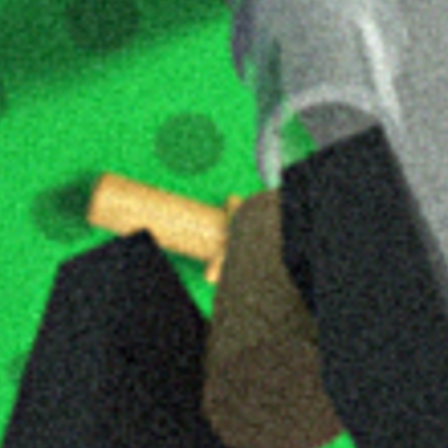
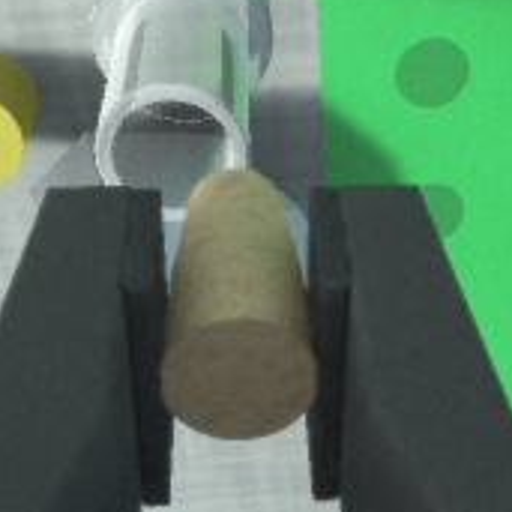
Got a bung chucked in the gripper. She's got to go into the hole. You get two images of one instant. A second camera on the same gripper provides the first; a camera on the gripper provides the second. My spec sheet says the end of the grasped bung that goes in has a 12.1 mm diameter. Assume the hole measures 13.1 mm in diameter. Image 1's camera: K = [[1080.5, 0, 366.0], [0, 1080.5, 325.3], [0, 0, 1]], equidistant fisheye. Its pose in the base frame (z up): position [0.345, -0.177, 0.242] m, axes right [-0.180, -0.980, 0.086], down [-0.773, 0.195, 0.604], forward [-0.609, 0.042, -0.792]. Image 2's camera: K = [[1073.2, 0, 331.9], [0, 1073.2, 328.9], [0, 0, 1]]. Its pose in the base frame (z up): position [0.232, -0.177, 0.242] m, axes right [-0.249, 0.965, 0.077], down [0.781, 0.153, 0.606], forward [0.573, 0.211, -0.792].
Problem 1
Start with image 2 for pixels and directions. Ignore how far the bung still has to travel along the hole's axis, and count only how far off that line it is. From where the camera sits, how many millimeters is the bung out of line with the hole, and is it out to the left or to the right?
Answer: 6.7 mm, to the right
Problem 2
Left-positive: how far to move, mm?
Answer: 6.7 mm
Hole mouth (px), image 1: (330,155)
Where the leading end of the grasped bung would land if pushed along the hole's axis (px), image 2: (235,158)
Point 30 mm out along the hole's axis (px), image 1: (351,320)
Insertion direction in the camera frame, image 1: [-0.09, -0.60, 0.79]
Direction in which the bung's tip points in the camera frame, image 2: [-0.08, -0.61, 0.79]
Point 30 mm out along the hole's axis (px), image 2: (158,324)
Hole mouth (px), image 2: (172,156)
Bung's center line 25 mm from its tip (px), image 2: (238,368)
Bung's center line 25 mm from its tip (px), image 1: (280,388)
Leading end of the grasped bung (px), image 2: (235,210)
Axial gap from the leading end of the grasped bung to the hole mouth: 10.8 mm
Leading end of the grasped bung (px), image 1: (275,228)
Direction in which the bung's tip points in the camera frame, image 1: [-0.08, -0.61, 0.79]
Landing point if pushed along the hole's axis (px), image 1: (274,176)
